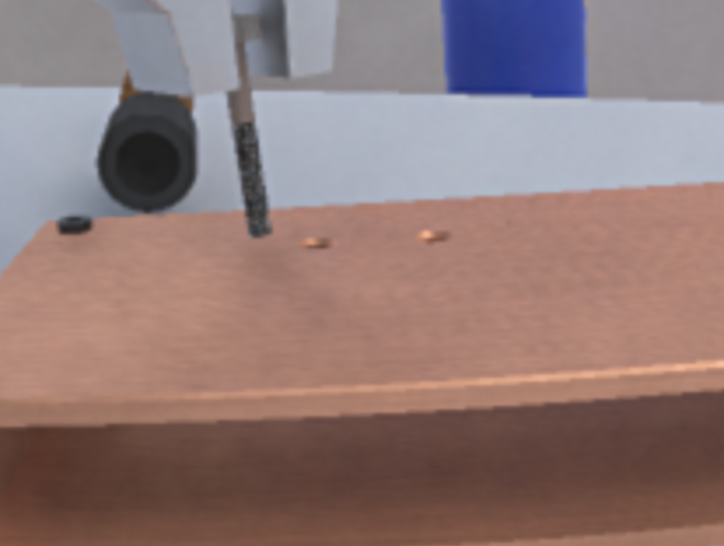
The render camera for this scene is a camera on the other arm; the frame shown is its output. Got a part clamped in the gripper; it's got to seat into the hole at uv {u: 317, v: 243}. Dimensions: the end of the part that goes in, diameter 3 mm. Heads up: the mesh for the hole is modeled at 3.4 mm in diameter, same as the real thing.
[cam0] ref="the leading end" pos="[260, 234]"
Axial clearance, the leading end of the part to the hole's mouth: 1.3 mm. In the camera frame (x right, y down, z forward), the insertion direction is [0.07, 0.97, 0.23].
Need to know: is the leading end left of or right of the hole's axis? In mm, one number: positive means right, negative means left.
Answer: -6.5

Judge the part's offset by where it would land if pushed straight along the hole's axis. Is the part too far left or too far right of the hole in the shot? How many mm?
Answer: Left, 6.5 mm

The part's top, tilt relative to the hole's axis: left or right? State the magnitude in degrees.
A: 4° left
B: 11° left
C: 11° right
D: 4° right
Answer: A

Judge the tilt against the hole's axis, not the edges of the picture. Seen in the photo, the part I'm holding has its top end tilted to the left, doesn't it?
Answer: Yes
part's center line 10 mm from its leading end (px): [247, 151]
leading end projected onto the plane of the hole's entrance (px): [261, 246]
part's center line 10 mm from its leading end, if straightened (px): [253, 151]
